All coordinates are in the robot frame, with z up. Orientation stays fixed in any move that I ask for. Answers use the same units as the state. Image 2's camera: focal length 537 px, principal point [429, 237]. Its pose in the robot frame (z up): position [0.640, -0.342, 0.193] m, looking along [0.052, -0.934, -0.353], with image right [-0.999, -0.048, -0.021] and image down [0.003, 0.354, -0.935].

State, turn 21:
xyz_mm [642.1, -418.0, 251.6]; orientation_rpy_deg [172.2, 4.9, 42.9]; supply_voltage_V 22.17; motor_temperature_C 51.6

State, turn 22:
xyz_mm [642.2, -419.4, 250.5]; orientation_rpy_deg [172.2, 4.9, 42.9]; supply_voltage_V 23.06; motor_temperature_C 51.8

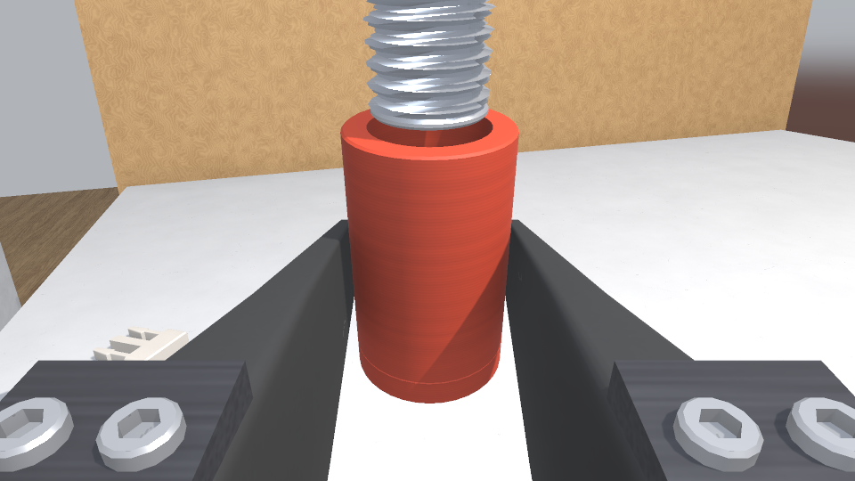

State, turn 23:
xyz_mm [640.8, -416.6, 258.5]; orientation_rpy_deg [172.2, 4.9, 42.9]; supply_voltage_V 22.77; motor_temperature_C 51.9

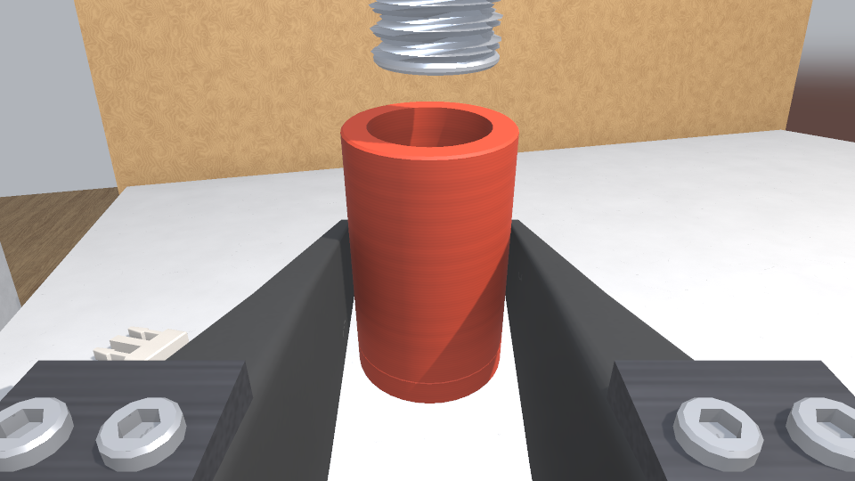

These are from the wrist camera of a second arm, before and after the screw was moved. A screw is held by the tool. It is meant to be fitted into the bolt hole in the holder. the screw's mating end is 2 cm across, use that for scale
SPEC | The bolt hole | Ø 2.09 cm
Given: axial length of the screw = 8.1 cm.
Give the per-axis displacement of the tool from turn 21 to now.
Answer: [-1.3, 1.4, 6.9]
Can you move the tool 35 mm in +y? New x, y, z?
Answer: [640.8, -381.6, 258.5]
